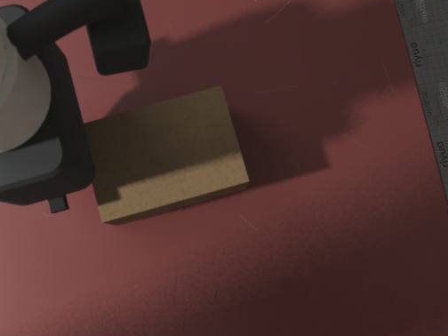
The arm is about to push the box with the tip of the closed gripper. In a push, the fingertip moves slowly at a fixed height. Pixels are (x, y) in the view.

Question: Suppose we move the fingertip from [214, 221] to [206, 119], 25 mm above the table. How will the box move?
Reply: It slides, and turns counterclockwise by about 50° (seen from above).

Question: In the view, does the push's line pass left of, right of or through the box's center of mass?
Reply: Right of it

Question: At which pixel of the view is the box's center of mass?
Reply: [166, 159]
